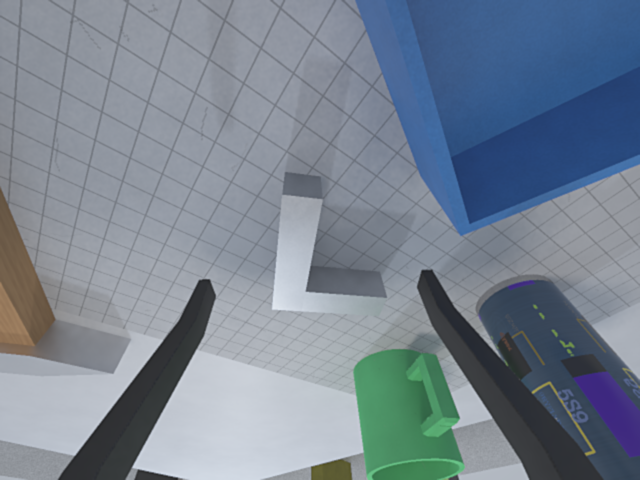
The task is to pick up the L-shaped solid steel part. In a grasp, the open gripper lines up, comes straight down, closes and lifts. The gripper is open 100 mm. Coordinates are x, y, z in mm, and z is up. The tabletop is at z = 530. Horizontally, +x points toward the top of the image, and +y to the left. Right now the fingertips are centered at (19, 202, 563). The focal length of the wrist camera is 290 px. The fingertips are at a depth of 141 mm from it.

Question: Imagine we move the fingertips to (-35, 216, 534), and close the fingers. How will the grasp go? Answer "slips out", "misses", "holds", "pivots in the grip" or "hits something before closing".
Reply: misses

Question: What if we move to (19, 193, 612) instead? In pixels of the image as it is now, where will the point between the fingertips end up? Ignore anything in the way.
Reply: (345, 384)

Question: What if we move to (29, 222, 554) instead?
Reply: (273, 256)

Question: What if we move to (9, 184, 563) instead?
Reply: (351, 295)

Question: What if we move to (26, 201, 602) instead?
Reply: (322, 349)

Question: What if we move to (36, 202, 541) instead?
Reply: (315, 227)

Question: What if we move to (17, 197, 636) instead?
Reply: (340, 472)

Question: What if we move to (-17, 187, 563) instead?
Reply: (343, 325)

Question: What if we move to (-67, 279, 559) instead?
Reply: (203, 368)
